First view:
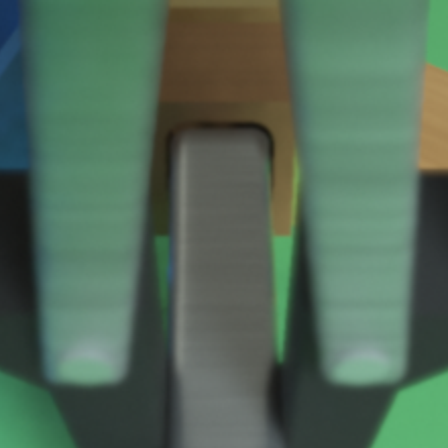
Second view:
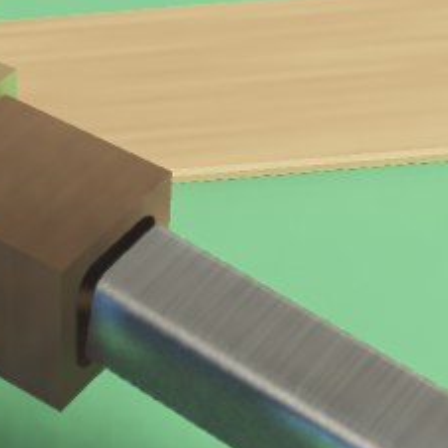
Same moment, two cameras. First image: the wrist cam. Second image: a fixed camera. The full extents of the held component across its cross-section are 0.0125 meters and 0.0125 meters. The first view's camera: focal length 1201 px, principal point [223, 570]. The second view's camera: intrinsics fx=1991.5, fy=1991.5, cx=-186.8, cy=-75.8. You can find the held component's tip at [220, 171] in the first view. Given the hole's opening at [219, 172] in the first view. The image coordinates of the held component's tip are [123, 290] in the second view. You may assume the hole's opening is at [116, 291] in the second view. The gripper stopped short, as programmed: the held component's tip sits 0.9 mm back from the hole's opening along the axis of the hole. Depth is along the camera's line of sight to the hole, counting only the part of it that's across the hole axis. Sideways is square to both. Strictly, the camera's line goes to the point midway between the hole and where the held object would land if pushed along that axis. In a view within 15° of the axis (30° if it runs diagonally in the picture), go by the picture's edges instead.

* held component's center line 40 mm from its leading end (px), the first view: [223, 394]
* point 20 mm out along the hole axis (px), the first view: [219, 259]
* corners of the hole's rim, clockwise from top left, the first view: [163, 121], [275, 121], [272, 219], [167, 219]
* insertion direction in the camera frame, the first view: [0.00, -0.75, 0.66]
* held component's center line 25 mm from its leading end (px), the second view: [336, 418]
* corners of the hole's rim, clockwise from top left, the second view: [76, 277], [157, 204], [153, 304], [75, 379]
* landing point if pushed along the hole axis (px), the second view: [116, 287]
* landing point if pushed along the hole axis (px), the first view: [220, 167]
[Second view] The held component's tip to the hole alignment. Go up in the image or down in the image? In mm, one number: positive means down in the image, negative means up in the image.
0.4
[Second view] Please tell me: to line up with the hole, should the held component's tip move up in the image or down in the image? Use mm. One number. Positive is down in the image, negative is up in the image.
0.4
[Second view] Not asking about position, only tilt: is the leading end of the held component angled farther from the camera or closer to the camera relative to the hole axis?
closer
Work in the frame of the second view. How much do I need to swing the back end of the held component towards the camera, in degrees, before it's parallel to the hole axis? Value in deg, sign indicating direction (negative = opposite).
5
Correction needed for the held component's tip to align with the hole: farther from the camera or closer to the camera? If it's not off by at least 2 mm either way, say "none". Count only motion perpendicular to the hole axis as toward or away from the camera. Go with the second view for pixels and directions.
none
